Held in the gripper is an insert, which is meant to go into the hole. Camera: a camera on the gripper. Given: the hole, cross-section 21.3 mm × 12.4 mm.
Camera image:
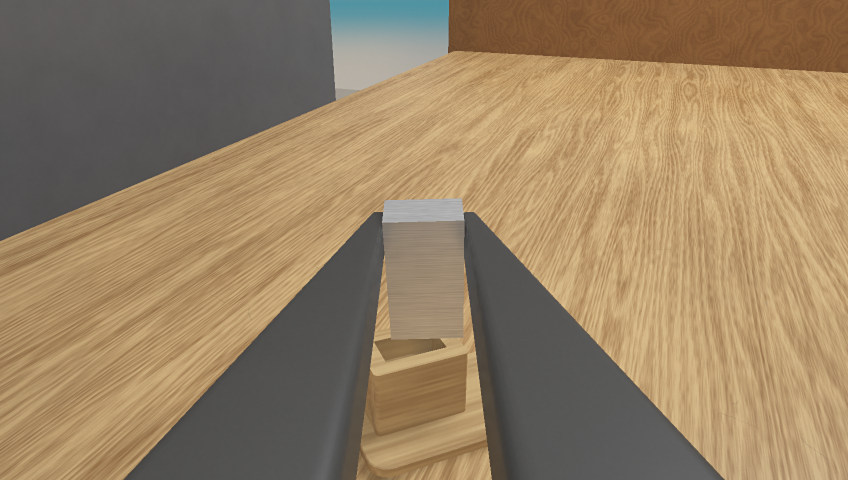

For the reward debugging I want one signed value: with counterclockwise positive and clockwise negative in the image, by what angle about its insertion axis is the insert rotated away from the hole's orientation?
-23°

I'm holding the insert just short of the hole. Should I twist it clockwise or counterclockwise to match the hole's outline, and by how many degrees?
Counterclockwise, 23 degrees.

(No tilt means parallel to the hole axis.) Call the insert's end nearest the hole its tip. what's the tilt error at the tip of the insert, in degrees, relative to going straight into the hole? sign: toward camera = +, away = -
-7°

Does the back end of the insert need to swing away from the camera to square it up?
Yes

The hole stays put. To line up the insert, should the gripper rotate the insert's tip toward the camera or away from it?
Rotate the tip 7° toward the camera.

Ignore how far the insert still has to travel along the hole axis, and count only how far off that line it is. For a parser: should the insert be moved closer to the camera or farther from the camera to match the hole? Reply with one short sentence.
It should be moved farther from the camera.

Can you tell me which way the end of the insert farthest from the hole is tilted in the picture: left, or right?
Left

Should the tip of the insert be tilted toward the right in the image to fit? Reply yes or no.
no

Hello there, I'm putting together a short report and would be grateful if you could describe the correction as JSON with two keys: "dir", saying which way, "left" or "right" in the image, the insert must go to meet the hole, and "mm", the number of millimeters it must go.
{"dir": "left", "mm": 5.4}

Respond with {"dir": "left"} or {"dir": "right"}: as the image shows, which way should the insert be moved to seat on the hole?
{"dir": "left"}

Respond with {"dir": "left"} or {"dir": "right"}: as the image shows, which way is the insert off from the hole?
{"dir": "right"}
